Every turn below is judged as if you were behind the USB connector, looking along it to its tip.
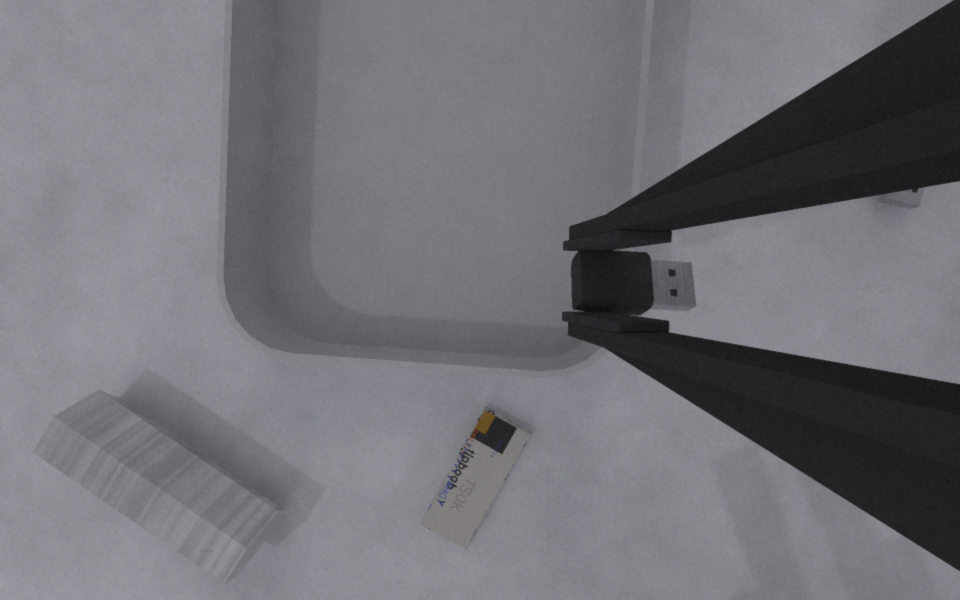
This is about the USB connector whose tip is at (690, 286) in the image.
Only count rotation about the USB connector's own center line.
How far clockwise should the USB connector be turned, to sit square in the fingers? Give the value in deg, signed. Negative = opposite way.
19
